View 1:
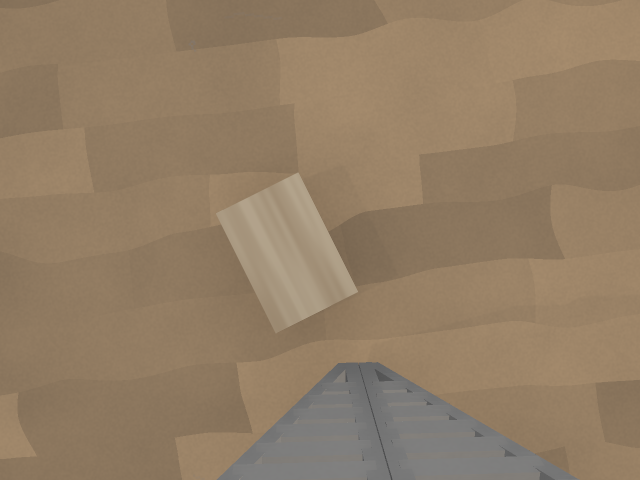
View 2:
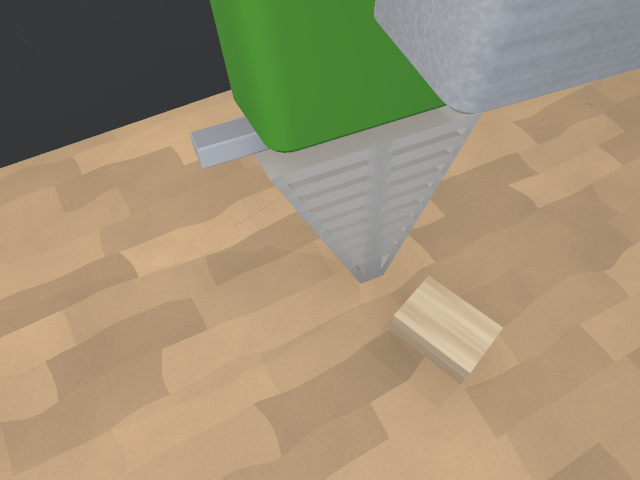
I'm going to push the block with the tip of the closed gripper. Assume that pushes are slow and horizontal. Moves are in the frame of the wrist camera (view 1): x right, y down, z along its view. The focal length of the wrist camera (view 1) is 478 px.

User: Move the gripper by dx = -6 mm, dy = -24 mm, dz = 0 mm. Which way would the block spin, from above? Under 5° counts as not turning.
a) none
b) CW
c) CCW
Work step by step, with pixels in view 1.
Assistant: The push goes from [357, 391] to [333, 287].
In view 1, it goes mostly up.
The center of mass is at [288, 252].
The push's line passes right of the center of mass.
Pushing up, right of the center of mass, turns it counterclockwise.
Answer: c

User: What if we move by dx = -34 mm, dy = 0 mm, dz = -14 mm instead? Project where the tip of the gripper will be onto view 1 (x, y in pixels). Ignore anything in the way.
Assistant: [193, 413]

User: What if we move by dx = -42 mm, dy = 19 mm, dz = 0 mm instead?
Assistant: [177, 471]

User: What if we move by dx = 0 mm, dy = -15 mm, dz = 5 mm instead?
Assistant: [357, 321]

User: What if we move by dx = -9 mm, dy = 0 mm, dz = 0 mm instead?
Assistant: [320, 391]
